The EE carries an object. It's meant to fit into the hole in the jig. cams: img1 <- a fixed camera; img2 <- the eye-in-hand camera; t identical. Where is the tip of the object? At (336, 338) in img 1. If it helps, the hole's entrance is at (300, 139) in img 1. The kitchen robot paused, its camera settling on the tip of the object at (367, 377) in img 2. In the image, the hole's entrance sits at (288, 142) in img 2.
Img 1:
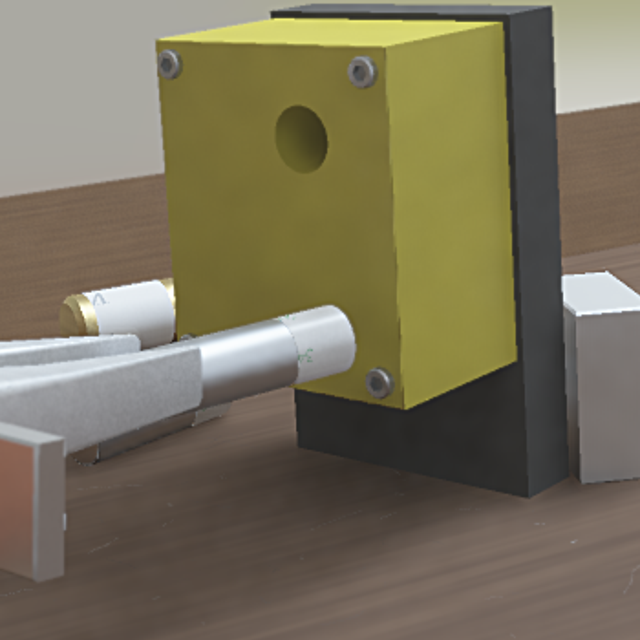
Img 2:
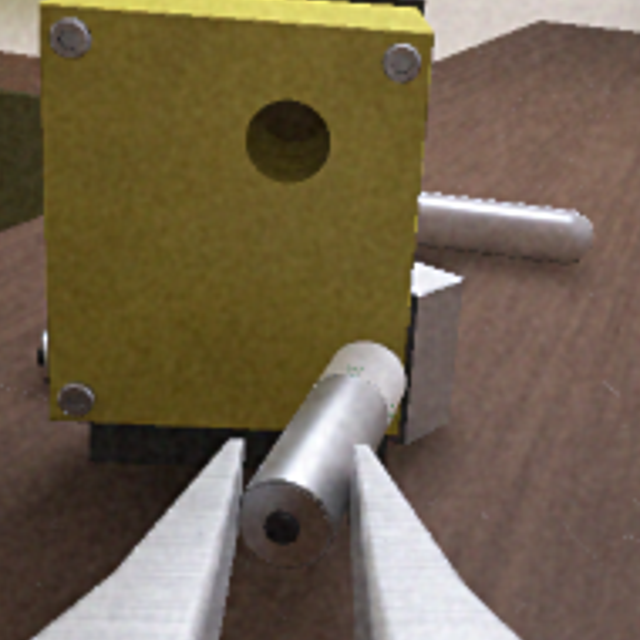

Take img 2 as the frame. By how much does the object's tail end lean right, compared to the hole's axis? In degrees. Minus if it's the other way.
-15

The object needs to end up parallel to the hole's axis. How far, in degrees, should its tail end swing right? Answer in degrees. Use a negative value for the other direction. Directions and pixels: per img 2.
15

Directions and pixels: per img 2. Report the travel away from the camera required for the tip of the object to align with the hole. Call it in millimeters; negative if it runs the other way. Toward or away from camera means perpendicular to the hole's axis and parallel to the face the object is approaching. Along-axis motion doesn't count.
-40.5

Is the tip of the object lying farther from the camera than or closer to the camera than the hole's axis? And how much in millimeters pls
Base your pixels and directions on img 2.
40.5 mm farther

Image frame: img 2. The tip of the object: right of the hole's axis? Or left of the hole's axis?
right

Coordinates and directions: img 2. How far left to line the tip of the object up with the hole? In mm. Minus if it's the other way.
14.5
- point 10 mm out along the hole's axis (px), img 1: (270, 147)
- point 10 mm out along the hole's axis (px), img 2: (285, 155)
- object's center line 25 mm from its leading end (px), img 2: (331, 441)
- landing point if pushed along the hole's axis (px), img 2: (365, 351)
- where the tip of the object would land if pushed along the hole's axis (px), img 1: (370, 325)
